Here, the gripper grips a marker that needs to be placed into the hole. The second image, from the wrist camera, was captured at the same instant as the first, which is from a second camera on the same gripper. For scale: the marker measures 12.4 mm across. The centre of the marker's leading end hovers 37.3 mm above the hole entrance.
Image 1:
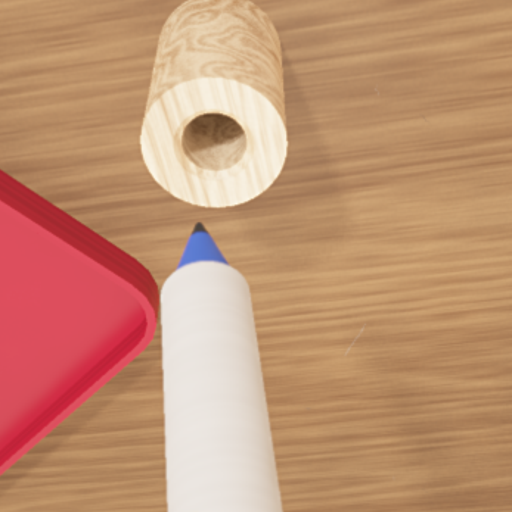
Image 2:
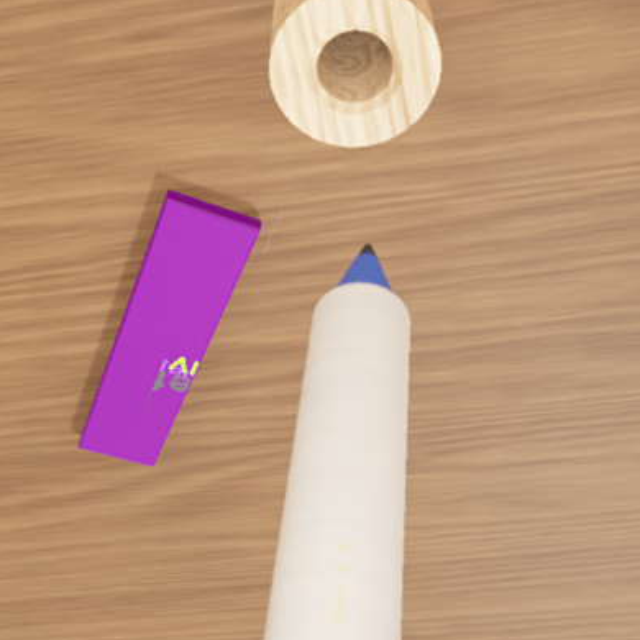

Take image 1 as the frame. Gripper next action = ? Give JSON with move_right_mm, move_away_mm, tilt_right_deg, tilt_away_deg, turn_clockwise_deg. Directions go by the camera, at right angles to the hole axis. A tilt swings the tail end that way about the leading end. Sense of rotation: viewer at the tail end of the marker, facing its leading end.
{"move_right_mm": 1.6, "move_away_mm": 7.8, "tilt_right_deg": -6, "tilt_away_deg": -1, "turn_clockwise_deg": 0}
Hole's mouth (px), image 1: (214, 146)
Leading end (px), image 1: (199, 225)
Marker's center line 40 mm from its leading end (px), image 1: (217, 426)
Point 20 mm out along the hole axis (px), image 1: (210, 204)
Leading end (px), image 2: (368, 247)
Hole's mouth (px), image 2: (355, 71)
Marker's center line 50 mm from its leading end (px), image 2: (341, 534)
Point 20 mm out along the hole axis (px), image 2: (359, 133)
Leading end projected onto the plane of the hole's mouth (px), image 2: (358, 115)
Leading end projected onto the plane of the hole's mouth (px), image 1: (208, 108)
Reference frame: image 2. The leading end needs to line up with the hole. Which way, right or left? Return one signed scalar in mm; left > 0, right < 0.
0
